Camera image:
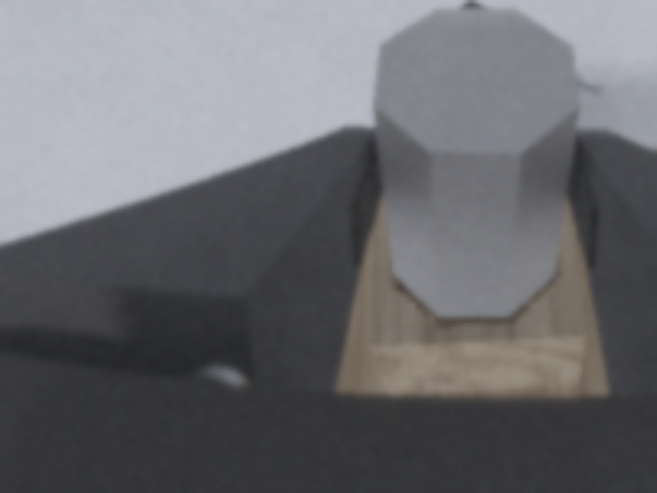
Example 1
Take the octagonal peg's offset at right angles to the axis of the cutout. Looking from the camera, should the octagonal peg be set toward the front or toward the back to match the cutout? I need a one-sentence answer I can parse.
It should be set toward the back.
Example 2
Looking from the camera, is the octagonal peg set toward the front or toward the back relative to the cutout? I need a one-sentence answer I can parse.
It is set toward the front.
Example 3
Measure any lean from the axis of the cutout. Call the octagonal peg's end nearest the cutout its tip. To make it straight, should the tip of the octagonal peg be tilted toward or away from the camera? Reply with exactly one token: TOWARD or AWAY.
AWAY
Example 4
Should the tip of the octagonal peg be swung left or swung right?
It should be swung right.
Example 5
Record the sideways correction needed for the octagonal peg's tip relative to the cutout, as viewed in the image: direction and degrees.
Right, 3°
